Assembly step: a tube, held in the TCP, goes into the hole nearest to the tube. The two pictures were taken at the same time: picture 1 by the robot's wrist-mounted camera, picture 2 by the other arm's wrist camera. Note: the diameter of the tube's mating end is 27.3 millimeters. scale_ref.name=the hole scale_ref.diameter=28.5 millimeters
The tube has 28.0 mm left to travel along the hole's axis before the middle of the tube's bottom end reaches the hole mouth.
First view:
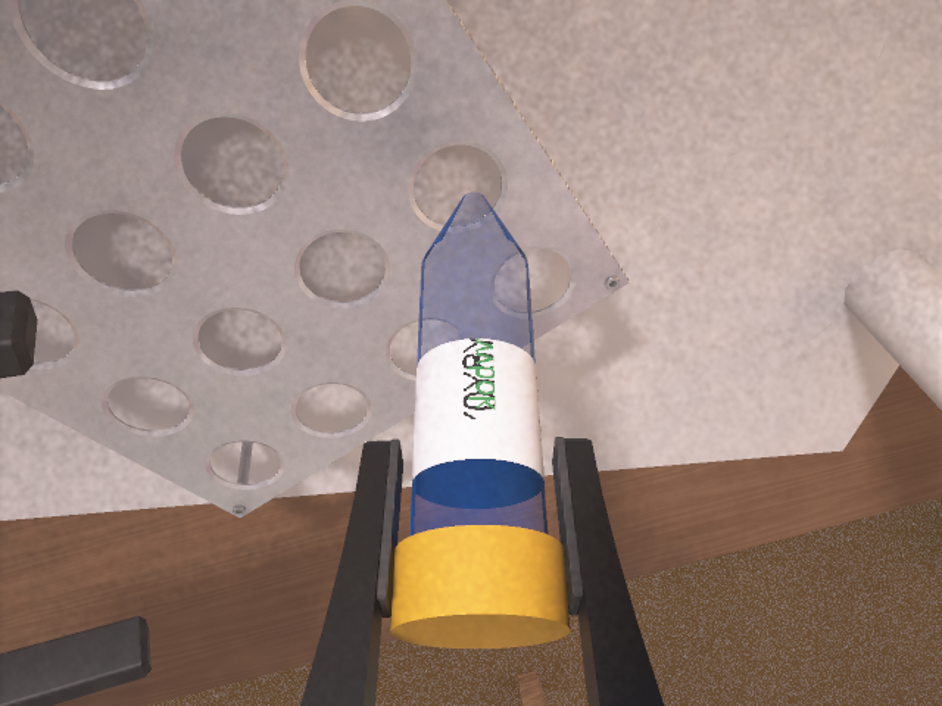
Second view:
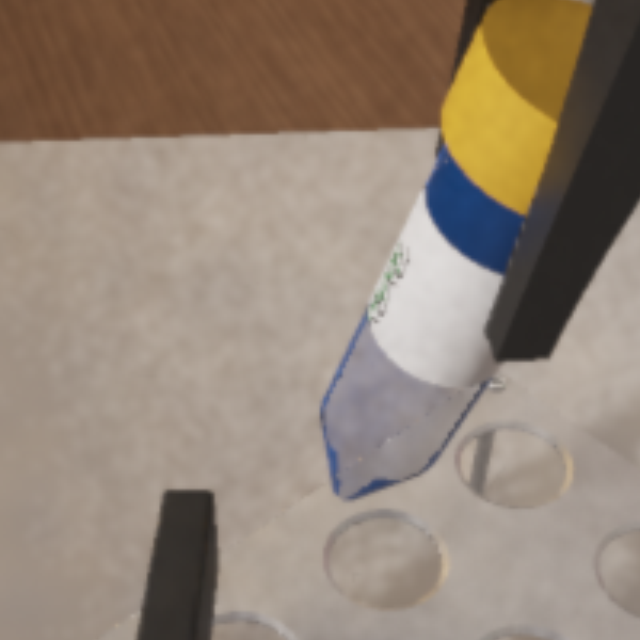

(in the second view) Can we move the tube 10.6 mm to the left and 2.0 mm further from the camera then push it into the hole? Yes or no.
No. That move goes the wrong way. Tilt the tube's tail end 17° to the left and 5° further from the camera, pivoting on its tip. Move the tube 10.6 mm to the right and 2.0 mm further from the camera. Then push it straight in.
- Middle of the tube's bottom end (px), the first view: [473, 201]
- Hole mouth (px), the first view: [458, 189]
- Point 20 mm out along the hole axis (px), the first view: [468, 221]
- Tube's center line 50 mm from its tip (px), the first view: [476, 353]
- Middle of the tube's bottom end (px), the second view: [346, 488]
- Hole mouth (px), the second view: [385, 558]
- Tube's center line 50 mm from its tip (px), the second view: [427, 346]
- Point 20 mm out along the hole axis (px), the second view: [390, 507]
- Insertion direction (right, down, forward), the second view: [0.00, 0.60, 0.80]
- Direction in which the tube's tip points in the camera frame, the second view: [-0.28, 0.49, 0.83]
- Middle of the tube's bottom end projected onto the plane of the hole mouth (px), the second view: [342, 561]
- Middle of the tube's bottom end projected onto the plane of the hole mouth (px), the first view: [459, 156]
